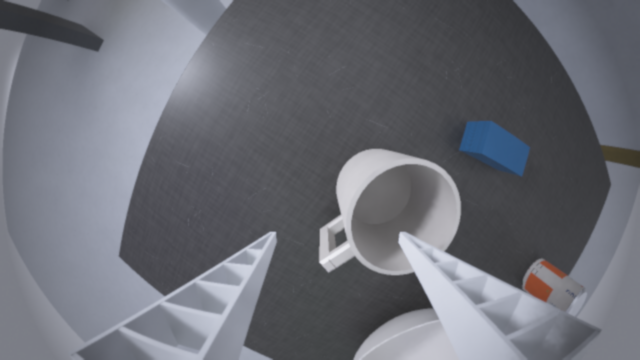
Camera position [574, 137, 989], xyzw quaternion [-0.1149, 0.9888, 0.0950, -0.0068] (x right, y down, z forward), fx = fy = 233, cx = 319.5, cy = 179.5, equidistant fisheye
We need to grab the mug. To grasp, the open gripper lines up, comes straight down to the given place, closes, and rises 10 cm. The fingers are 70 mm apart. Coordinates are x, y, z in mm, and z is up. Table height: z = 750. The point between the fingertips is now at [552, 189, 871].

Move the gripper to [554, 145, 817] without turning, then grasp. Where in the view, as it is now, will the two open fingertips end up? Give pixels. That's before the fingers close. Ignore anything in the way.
[299, 152] and [391, 153]

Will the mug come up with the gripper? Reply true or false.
false
